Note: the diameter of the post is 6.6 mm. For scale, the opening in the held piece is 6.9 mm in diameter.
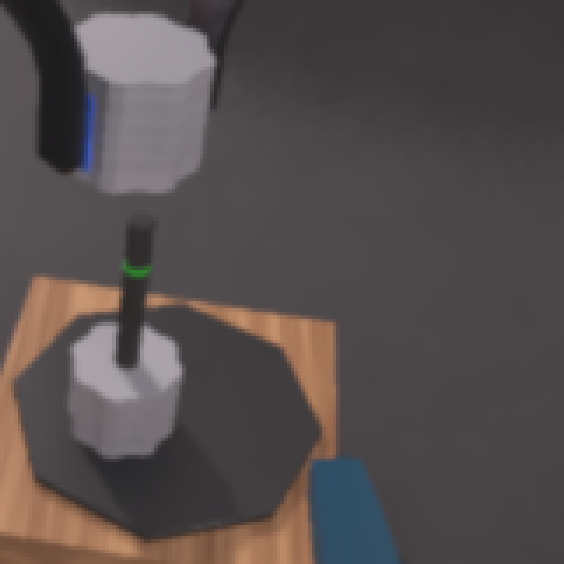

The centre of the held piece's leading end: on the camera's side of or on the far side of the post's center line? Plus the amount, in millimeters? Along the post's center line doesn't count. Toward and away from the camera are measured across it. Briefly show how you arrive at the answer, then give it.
Leading end at [126, 152], post at [142, 219]
Gap along the axis ≈ 28.8 mm
Pushed straight on, it lands at [115, 262]
Its miss has a component of 45.3 px towards the camera
Scale that way ≈ 2.8 px/mm
Offset = 45.3 / 2.8 = 16.2 mm
=> camera's side, 16.2 mm
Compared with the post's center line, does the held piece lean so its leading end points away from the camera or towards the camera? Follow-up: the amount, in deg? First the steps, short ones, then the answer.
Leading end at [126, 152]
20 mm back along its center line: [135, 64]
If it were straight, that would be at [135, 64]
The difference has a component of 0.0 px away from the camera
At about 2.53 px/mm, that's 0.0 / 2.53 = 0.0 mm
Its top leans asin(0.0 / 20) = 0° that way
=> 0 deg
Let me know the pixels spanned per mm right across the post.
4.3
